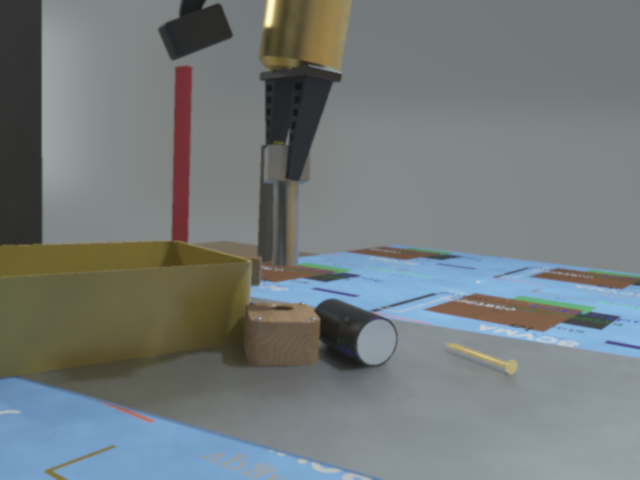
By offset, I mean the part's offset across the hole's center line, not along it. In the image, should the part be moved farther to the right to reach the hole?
No

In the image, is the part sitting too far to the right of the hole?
Yes

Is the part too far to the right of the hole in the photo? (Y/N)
Y

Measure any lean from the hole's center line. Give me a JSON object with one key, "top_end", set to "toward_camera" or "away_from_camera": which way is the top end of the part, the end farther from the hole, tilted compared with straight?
{"top_end": "away_from_camera"}

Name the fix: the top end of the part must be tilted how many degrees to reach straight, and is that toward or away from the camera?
6 degrees toward the camera

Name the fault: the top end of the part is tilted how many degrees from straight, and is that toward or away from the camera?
6 degrees away from the camera

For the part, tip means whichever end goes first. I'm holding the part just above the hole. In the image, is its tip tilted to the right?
Yes
